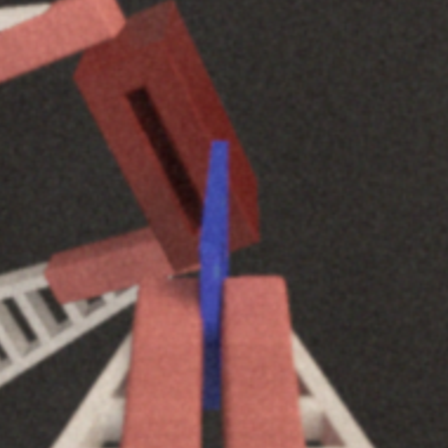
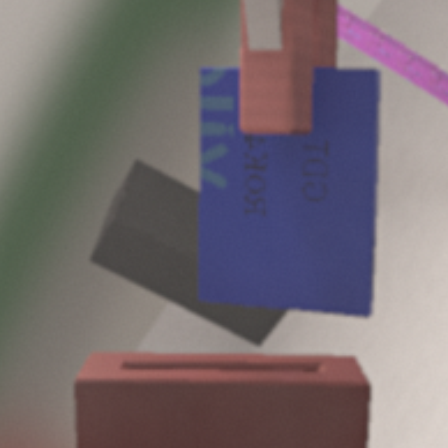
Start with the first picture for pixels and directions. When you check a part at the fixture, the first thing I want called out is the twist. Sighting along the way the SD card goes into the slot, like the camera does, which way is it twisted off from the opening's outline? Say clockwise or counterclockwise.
clockwise
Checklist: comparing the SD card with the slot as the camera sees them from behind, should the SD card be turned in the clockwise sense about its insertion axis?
No
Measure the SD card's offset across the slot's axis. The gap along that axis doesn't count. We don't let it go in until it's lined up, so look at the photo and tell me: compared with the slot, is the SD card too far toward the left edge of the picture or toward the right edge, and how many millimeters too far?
Toward the right edge, 8.5 mm
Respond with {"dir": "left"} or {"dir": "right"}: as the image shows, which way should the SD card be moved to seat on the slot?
{"dir": "left"}
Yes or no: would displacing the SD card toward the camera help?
Yes
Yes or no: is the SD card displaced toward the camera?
No
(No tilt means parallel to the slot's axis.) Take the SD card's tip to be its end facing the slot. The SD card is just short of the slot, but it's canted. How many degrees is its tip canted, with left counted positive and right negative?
-2°
